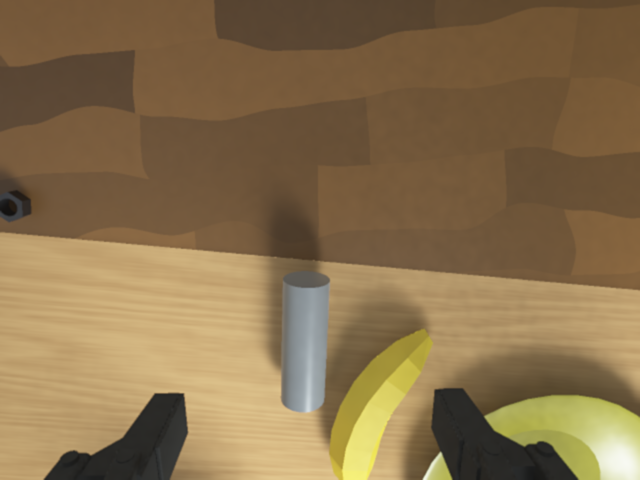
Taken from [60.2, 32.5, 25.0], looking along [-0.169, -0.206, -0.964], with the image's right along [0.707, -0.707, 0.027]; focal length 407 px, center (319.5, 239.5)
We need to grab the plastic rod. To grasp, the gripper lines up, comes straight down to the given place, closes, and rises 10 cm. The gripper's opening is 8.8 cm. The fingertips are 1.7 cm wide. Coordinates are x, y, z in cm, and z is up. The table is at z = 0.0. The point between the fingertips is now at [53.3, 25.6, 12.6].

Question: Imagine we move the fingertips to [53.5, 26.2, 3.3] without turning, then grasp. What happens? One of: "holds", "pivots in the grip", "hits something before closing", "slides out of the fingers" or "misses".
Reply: misses
